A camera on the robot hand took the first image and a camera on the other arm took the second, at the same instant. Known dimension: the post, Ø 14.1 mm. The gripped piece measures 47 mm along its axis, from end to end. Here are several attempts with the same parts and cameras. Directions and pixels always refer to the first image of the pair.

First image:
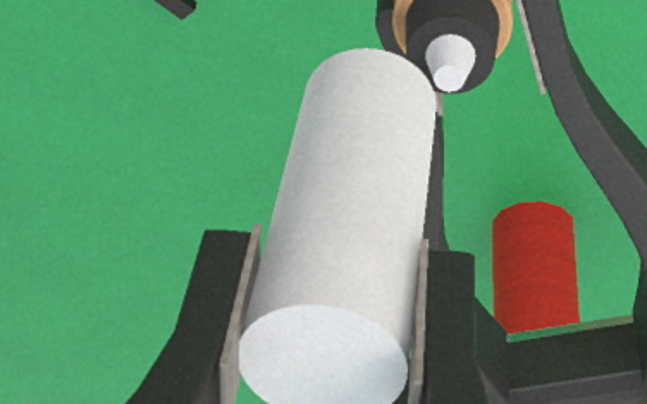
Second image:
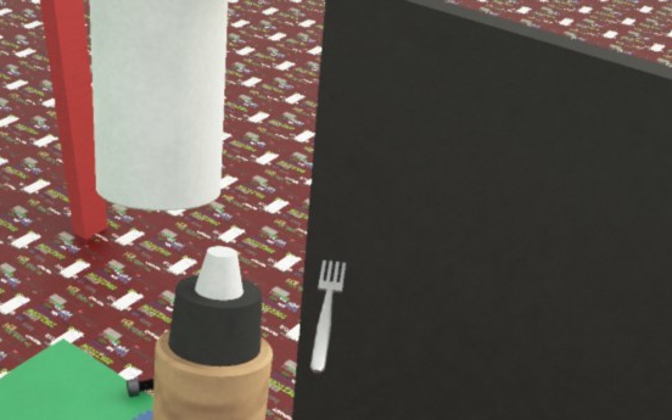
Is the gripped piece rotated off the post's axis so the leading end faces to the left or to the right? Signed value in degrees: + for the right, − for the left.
1.2

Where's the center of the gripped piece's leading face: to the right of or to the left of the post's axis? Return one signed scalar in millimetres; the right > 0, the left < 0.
-10

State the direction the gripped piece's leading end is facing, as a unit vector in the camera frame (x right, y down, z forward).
[0.07, -0.62, 0.78]

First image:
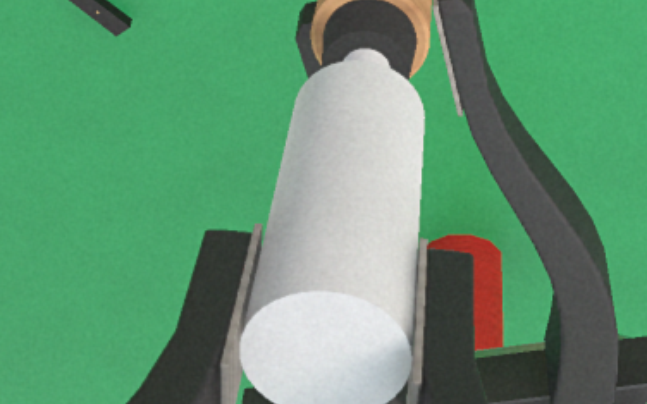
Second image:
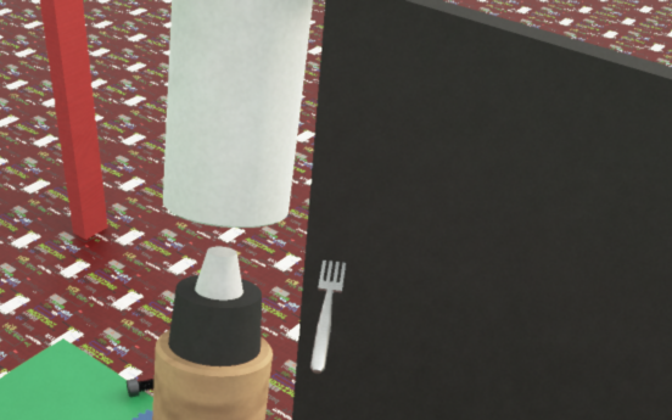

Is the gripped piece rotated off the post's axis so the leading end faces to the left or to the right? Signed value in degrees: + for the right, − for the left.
0.0

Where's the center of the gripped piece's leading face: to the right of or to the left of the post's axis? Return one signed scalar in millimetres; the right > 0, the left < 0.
0

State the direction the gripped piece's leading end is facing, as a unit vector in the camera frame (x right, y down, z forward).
[0.03, -0.56, 0.83]

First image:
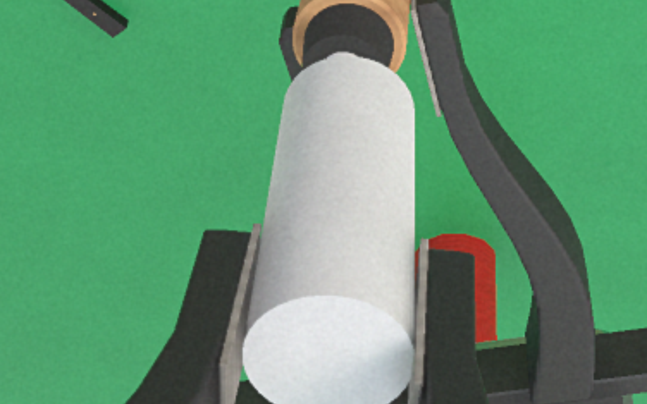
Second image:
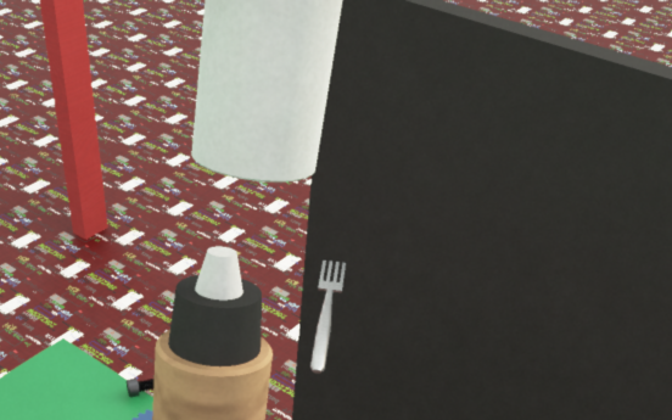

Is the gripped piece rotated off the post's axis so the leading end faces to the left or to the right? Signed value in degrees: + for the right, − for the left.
-2.2

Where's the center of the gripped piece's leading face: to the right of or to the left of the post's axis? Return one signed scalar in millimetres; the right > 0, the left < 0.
2

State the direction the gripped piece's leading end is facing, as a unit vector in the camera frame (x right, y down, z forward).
[-0.01, -0.58, 0.82]

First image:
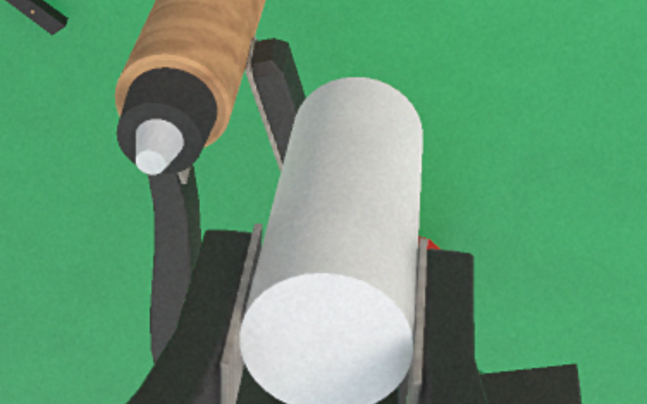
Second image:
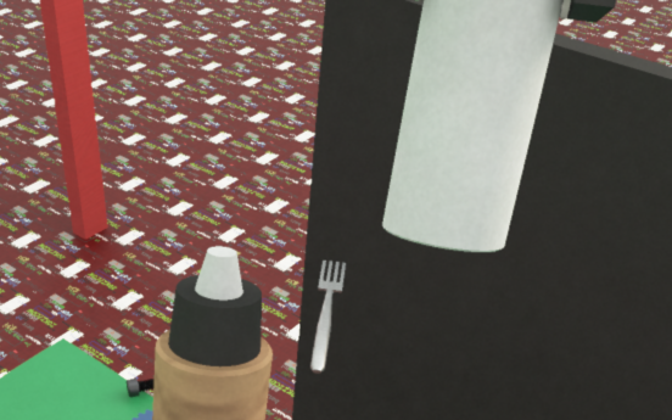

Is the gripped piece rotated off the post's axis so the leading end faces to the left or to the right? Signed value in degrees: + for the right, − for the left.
1.3

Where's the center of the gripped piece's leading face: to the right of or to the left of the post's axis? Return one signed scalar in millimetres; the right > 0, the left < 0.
27

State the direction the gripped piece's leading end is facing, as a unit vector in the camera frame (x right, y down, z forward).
[0.02, -0.48, 0.88]
